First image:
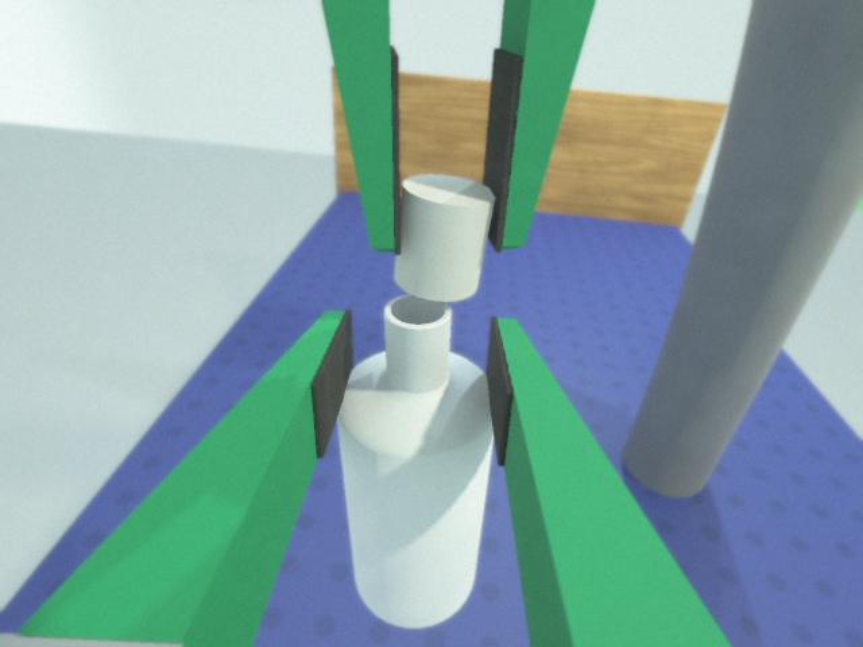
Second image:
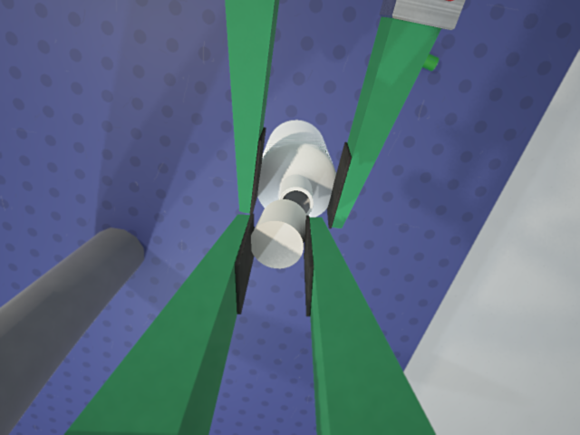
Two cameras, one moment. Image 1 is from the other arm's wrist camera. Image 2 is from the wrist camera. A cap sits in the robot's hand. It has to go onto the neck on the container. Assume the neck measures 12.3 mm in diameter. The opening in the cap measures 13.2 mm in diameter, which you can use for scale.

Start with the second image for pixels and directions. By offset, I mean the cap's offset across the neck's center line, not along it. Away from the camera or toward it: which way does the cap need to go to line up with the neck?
toward
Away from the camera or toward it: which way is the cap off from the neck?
away
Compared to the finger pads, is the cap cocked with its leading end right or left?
right
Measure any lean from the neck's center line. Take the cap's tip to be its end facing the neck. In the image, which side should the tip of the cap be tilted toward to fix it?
Left
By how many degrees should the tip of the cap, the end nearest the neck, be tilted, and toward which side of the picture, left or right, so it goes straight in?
6° to the left
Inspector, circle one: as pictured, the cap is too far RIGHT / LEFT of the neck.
Left
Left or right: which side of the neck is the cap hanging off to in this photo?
left
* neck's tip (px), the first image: (418, 309)
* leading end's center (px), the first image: (435, 281)
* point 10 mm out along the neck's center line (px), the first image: (418, 259)
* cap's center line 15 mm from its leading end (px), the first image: (447, 204)
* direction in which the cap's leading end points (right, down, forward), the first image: [-0.13, 0.83, 0.54]
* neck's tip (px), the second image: (295, 204)
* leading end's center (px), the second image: (284, 220)
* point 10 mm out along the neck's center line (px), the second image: (295, 215)
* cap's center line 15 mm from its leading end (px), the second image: (277, 241)
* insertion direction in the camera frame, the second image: [0.01, -0.41, 0.91]
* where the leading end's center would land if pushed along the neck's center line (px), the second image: (284, 217)
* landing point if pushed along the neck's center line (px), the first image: (435, 294)
